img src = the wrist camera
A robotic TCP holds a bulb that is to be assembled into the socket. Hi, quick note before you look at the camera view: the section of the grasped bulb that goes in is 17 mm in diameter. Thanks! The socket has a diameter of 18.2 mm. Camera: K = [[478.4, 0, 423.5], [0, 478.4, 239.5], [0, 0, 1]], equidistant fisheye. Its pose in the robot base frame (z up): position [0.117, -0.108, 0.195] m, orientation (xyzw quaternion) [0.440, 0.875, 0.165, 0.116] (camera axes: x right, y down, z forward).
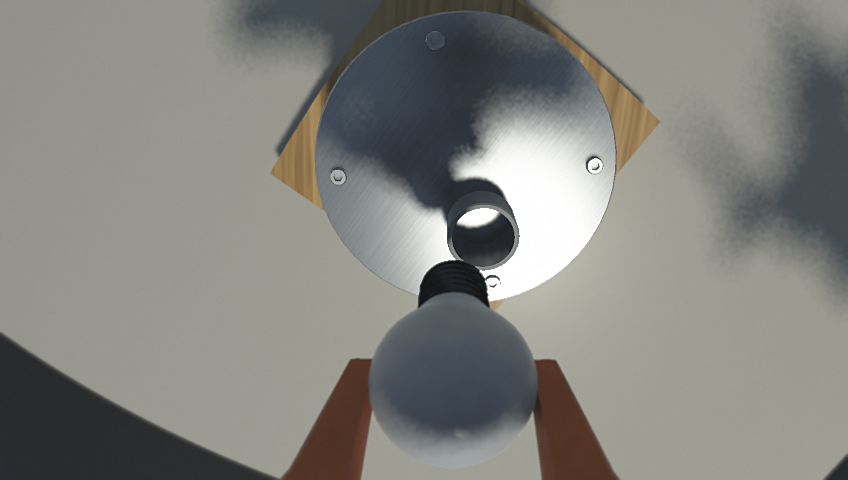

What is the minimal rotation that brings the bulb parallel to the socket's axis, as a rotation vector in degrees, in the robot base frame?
[0, 0, 0]
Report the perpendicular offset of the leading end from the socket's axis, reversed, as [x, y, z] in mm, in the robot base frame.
[-8.0, 4.6, 0.0]
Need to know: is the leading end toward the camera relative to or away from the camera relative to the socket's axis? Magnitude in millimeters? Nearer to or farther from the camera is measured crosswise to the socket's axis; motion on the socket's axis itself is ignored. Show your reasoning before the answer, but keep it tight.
Leading end at [453, 288], socket at [483, 238]
Gap along the axis ≈ 23.4 mm
Pushed straight in, it lands at [453, 249]
Its miss has a component of 9.3 px away from the camera
Scale that way ≈ 3.18 px/mm
Offset = 9.3 / 3.18 = 2.9 mm
=> 2.9 mm away
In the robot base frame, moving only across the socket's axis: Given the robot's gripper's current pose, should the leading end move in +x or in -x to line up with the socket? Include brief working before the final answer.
Move right ≈ 8.8 mm, along [-0.67, 0.75, 0.00]
Move away from the camera ≈ -2.9 mm, along [0.75, 0.67, 0.00]
x: 8.8 × -0.67 + -2.9 × 0.75 = -8.1 mm
=> -x
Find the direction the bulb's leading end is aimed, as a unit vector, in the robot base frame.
[0.00, 0.00, -1.00]
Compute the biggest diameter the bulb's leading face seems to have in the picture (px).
62
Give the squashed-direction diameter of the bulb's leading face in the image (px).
54
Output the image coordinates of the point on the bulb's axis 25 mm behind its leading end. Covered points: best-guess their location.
[453, 348]
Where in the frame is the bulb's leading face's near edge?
[451, 260]
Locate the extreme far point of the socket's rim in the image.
[485, 266]
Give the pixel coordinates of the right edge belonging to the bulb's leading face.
[484, 286]
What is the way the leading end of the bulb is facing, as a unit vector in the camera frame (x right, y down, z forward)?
[0.06, -0.39, 0.92]
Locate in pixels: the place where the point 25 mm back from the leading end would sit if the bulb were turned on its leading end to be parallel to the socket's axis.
[453, 348]
